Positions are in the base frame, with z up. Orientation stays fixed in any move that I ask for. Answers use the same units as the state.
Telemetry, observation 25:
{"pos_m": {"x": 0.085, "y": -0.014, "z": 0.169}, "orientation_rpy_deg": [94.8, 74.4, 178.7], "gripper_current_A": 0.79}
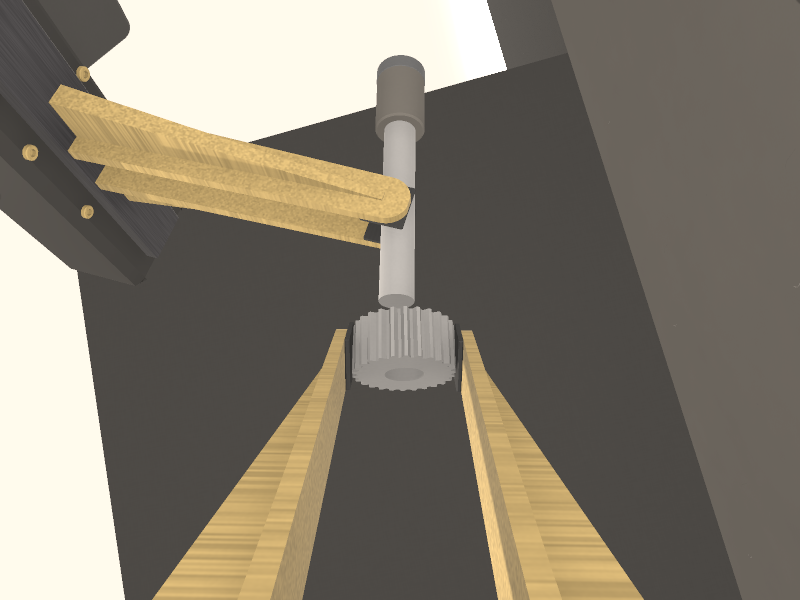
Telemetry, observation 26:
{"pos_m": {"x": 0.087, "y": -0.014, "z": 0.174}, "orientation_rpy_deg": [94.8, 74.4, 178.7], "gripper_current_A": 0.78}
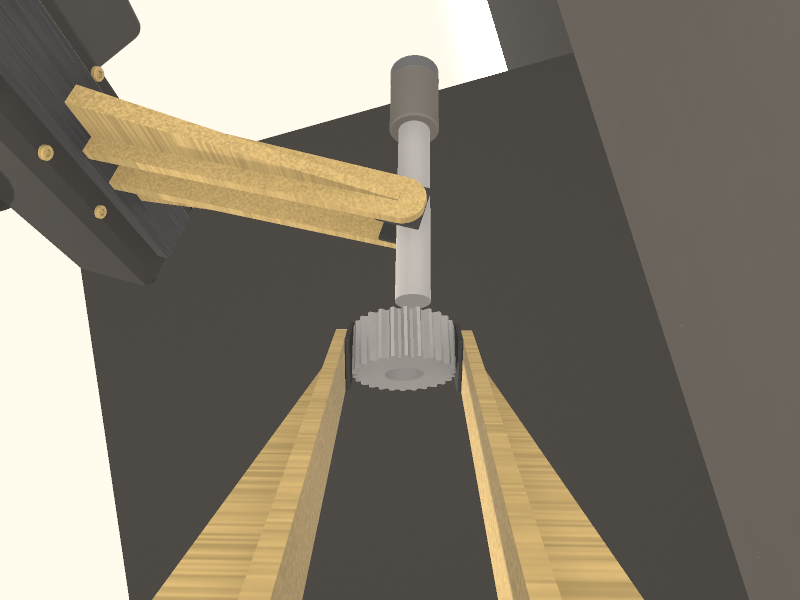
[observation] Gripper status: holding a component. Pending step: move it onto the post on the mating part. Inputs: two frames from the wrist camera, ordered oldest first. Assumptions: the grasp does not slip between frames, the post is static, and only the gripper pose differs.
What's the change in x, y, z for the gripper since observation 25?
{"x": 0.002, "y": 0.000, "z": 0.005}
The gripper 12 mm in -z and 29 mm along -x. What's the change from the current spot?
{"x": -0.029, "y": 0.000, "z": -0.012}
